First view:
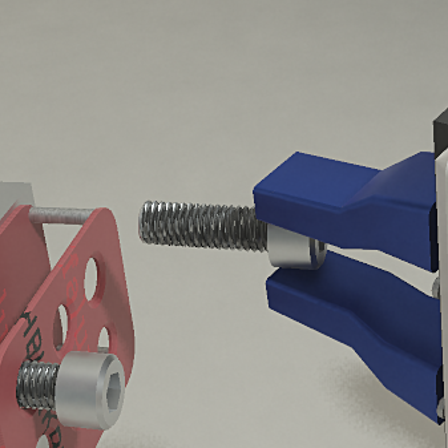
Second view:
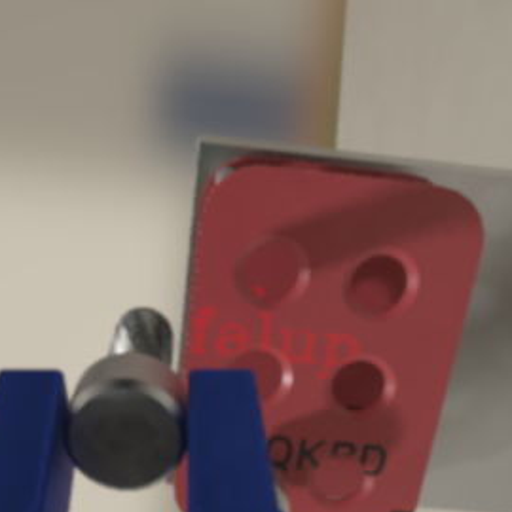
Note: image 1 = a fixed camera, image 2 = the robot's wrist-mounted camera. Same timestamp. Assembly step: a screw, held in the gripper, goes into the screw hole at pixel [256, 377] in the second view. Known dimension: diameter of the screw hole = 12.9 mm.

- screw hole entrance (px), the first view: [65, 328]
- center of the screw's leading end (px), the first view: [145, 222]
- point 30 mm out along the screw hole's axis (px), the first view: [169, 336]
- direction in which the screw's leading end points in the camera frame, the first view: [-0.93, -0.03, 0.36]
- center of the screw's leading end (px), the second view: [144, 334]
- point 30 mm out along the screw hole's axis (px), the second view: [266, 428]
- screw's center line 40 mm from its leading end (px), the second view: [128, 418]
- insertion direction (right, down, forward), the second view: [0.00, -0.43, 0.90]
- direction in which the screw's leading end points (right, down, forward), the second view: [0.00, -0.46, 0.89]
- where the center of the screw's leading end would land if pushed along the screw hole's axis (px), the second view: [150, 306]
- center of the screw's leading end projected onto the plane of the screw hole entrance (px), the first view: [68, 218]

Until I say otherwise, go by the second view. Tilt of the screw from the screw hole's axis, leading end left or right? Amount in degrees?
0 degrees

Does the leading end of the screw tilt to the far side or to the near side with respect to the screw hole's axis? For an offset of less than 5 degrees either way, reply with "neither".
neither

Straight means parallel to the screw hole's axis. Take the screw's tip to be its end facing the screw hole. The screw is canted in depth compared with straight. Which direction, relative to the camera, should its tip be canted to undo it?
Away from the camera

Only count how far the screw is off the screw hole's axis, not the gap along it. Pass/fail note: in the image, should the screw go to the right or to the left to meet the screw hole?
To the right

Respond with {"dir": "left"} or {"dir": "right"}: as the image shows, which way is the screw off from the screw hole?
{"dir": "left"}

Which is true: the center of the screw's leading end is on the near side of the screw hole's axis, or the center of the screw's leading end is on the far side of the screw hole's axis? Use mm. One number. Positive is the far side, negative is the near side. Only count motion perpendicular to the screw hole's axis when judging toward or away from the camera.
-17.9

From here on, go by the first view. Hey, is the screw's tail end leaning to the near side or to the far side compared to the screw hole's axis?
near side

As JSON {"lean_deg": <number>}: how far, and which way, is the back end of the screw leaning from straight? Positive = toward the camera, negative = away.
{"lean_deg": 2}
